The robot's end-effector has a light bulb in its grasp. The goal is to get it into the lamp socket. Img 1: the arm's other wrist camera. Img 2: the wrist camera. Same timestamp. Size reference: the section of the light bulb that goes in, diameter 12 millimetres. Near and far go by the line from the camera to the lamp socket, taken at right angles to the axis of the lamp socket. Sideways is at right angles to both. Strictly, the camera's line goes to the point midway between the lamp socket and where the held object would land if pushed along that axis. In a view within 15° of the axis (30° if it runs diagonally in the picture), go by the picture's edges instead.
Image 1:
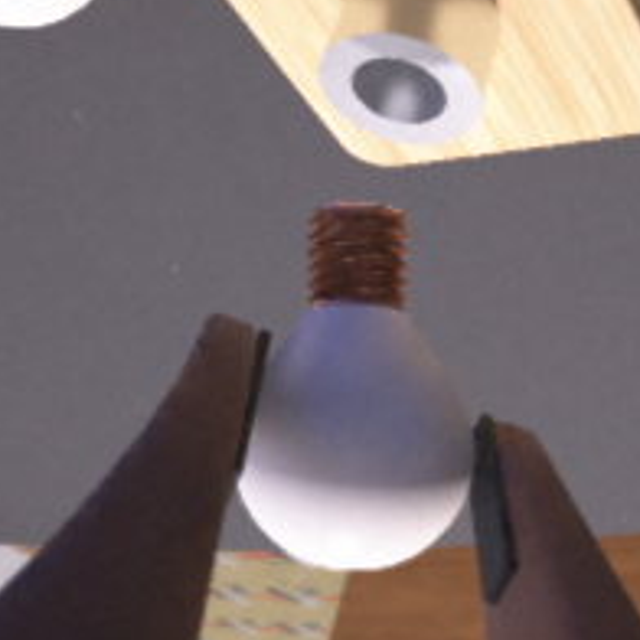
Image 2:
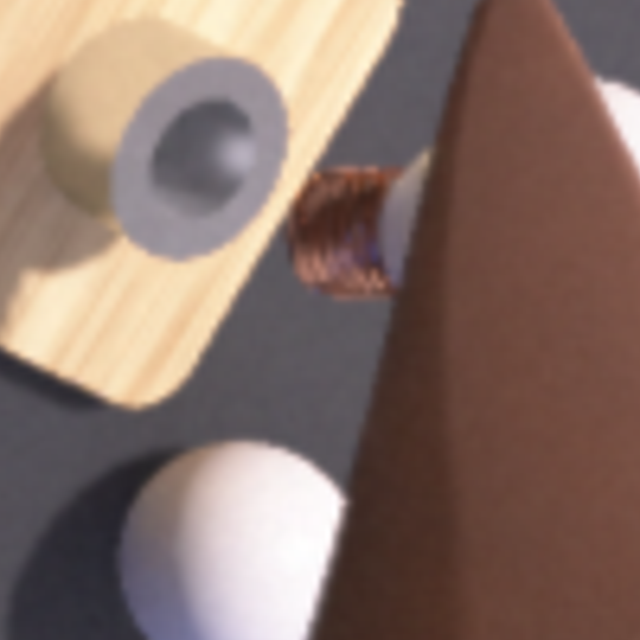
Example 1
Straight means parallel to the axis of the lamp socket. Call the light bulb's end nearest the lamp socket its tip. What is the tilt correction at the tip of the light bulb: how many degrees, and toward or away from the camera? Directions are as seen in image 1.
15° away from the camera
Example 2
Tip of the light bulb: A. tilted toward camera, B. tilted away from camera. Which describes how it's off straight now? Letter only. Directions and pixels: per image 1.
A
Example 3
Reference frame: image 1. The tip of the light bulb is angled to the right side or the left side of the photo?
It is angled to the left side.
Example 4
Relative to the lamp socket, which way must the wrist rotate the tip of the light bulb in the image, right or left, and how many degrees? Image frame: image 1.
Right, 16 degrees
